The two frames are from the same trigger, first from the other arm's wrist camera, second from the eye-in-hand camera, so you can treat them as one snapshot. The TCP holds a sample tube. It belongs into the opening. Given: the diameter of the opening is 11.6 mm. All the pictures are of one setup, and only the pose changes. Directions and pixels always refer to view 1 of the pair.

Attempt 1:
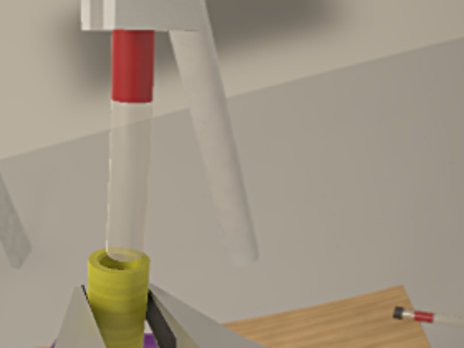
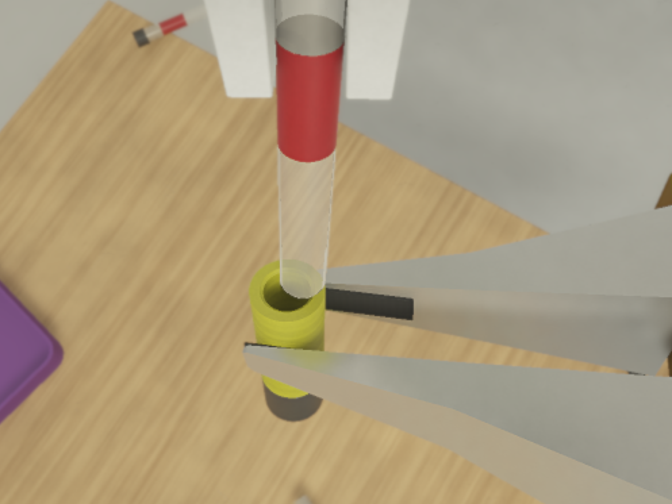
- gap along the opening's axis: 3.5 mm

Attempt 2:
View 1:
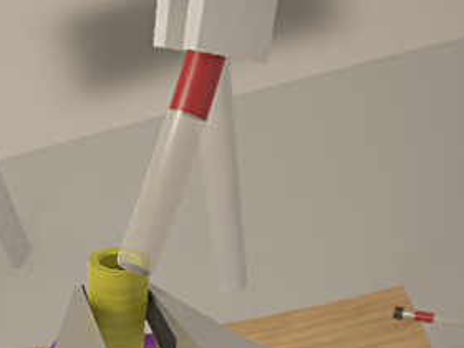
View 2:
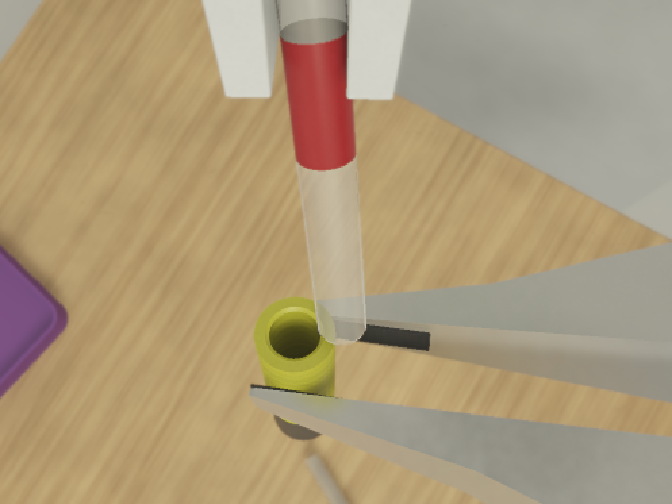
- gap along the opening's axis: 2.1 mm
